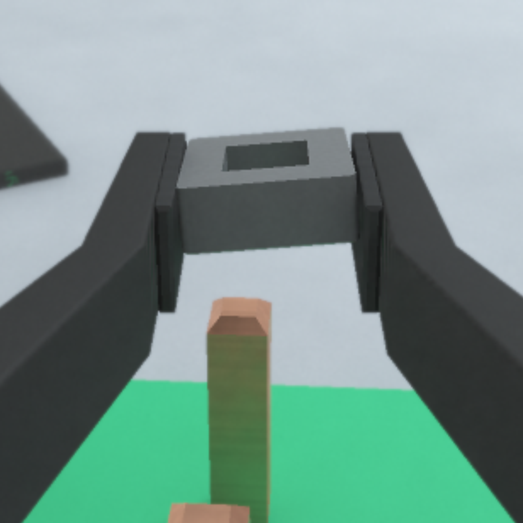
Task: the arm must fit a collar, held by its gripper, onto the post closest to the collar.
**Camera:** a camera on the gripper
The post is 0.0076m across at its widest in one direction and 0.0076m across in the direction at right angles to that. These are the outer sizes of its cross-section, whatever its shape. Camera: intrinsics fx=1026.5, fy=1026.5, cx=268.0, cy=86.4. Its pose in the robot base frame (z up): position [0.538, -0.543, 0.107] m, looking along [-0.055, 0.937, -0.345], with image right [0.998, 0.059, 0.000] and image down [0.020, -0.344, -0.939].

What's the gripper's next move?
Tilt the collar's top 5 deg to the right and 7 deg toward the viewer, pivoting on its bottom. Twist it 3 deg clockwise, as seen from its top. Shift the collar 4.0 mm to the left and 1.9 mm away from the viewer. Then slide it straight on.
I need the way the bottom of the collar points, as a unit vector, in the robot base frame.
[0.09, -0.12, -0.99]
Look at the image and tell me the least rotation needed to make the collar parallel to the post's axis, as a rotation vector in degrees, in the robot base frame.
[7, 5, 0]
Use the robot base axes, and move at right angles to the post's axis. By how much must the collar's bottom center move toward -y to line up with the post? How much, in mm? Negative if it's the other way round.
-1.6
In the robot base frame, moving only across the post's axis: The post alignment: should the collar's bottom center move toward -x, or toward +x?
-x
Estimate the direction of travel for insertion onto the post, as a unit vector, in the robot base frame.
[0.00, 0.00, -1.00]
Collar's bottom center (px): [271, 218]
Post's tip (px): [239, 306]
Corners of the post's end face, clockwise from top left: [224, 296], [257, 297], [255, 316], [220, 315]
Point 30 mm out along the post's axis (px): [236, 83]
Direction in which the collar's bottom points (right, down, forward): [0.08, 0.97, 0.23]
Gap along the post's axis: 13.4 mm
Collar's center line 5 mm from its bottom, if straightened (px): [271, 180]
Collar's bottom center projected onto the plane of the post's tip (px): [271, 314]
